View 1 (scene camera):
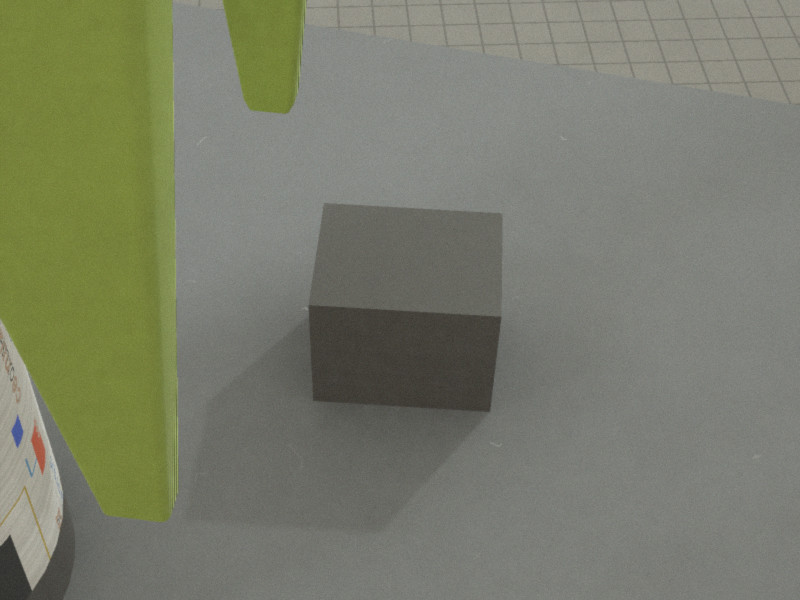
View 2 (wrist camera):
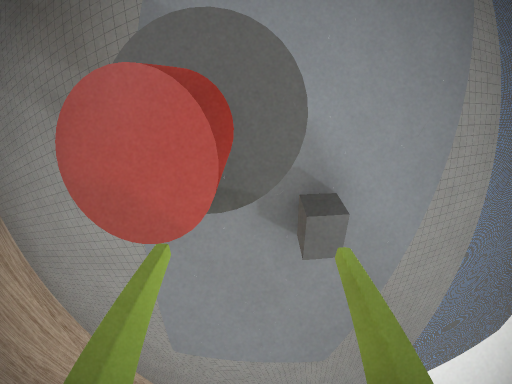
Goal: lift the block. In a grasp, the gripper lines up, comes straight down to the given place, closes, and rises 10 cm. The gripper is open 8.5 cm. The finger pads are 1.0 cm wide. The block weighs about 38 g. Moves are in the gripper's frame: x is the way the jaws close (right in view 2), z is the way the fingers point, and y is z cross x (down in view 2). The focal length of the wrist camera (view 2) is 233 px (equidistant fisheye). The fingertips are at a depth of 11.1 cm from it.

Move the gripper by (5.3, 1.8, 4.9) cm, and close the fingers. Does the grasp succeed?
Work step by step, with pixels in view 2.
Open fingertips: (268, 226) and (376, 226)
Their height above the table: 3.0 cm
Way in: clear.
The fingers overlap it by 0.3 cm from their tips.
Width at the pads: 3.1 cm
Once gripped, the pads press on it head-on.
Weight: about 38 g
Center of mass: (320, 226), 0.8 cm horizontally from the middle of where it's gripped
The pads can hold that.
Answer: Yes
